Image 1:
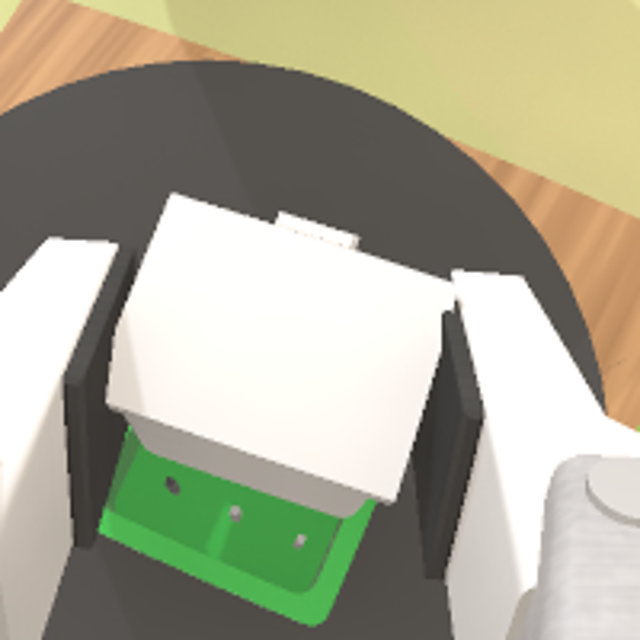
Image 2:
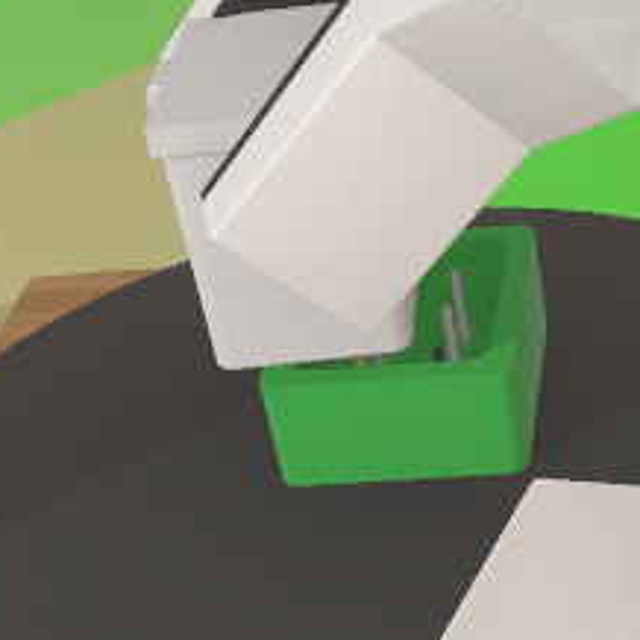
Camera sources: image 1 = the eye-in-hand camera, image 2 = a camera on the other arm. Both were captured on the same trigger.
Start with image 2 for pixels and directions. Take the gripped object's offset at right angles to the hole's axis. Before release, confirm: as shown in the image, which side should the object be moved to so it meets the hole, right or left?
Right
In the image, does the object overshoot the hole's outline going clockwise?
No.
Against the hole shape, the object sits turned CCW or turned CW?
CCW
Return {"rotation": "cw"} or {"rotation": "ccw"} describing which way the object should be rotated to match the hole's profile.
{"rotation": "cw"}
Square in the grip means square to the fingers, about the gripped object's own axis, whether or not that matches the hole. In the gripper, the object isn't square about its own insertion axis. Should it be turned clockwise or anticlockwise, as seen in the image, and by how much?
anticlockwise, 14°
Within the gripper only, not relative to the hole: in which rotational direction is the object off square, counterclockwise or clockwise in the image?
Clockwise
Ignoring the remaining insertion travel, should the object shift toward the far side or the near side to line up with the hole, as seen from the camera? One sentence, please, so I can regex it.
It should shift toward the near side.
